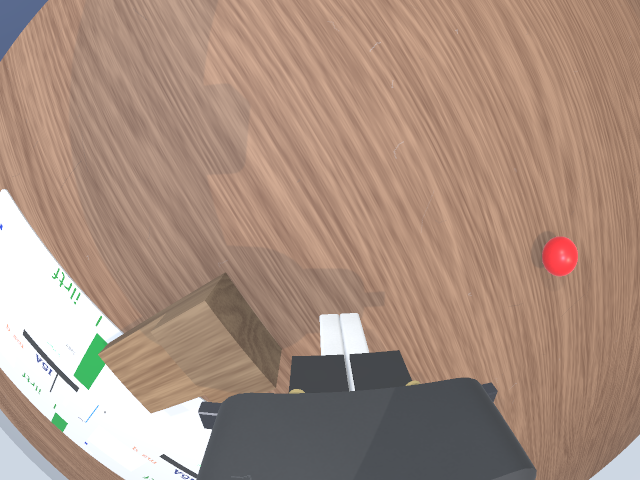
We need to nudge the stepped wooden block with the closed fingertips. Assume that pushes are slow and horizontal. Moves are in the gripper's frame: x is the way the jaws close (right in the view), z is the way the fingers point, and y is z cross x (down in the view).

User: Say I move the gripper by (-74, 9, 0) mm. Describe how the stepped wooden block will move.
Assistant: It slides, and turns counterclockwise by about 10° (seen from above).

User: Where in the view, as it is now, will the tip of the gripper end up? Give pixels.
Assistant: (198, 337)

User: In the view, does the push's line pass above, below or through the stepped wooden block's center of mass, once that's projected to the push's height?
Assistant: Above it
